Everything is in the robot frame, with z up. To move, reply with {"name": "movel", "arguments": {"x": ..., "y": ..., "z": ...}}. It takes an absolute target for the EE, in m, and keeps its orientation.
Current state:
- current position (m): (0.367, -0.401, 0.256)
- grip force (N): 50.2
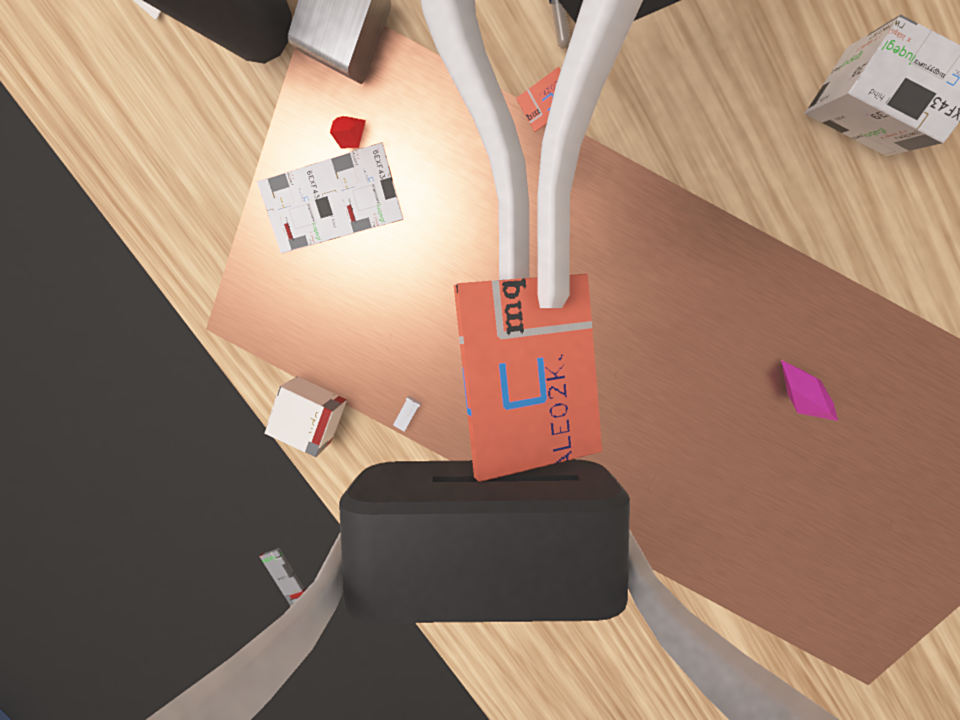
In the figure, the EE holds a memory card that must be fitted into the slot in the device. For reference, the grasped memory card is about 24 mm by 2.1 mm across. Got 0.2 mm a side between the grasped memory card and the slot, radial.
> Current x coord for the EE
0.367
